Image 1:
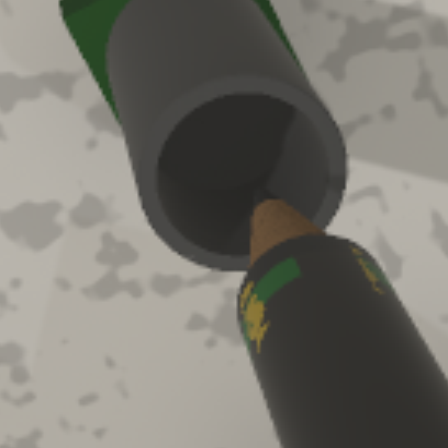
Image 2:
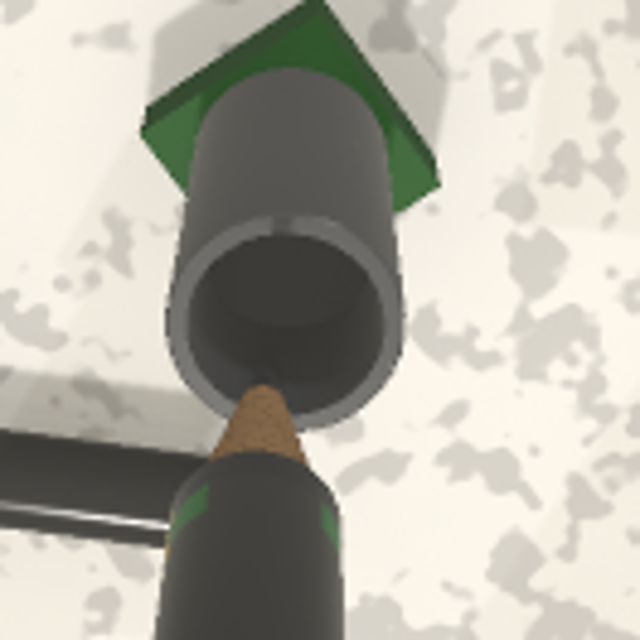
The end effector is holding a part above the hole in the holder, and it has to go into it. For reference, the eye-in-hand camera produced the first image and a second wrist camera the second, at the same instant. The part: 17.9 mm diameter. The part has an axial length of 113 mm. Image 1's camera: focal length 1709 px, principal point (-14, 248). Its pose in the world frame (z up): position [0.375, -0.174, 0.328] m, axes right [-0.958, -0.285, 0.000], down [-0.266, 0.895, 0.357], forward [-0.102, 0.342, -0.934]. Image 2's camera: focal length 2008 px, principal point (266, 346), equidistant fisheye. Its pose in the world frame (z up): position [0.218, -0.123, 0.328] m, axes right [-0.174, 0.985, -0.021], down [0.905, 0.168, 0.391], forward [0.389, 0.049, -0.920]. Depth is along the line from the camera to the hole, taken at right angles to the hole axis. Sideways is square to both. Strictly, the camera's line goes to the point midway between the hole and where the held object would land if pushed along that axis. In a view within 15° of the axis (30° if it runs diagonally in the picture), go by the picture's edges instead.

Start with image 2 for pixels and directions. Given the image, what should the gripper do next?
It's lined up and straight, so push it straight in.
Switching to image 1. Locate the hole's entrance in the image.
(242, 175)
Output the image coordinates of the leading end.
(261, 193)
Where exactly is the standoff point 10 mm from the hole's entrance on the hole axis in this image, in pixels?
(252, 198)
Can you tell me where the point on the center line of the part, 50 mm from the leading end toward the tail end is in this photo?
(328, 337)
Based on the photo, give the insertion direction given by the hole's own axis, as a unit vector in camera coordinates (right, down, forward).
[0.00, -0.36, 0.93]
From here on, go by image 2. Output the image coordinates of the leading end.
(264, 372)
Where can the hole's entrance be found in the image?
(285, 326)
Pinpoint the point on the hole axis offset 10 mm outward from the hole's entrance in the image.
(284, 357)
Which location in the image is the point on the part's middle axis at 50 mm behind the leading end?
(253, 572)
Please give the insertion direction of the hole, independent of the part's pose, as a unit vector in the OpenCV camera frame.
[0.02, -0.39, 0.92]
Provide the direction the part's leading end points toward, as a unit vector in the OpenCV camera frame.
[0.02, -0.39, 0.92]
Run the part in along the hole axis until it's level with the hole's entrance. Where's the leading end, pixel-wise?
(266, 325)
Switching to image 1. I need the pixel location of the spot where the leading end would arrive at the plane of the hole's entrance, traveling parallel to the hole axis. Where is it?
(246, 160)
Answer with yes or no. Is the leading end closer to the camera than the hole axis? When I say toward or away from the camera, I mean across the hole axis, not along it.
yes
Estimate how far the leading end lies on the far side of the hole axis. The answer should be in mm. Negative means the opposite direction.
-2.0
